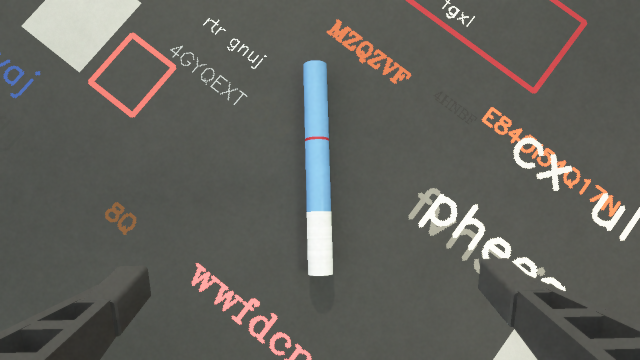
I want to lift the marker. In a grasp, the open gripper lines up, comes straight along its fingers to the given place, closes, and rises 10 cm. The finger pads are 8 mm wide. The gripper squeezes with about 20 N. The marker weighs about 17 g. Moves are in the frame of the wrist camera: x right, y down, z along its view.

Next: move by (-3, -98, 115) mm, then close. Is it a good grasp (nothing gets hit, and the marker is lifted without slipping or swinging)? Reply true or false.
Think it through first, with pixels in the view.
Open fingertips: (228, 74) and (396, 72)
Their height above the table: 29 mm
Way in: clear.
Between the pads: nothing. They close 13 mm short of it.
Answer: false

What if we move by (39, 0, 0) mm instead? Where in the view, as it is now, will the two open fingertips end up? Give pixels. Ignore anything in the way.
(273, 281) and (600, 274)

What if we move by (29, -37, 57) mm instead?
(267, 169) and (490, 165)

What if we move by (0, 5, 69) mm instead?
(212, 254) and (420, 250)

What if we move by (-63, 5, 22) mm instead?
(9, 279) and (288, 273)

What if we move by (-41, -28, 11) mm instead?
(46, 191) and (349, 186)

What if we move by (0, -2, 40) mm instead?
(192, 250) and (439, 245)

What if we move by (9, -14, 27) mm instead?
(204, 227) and (473, 222)

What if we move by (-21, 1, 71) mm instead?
(171, 245) and (378, 241)
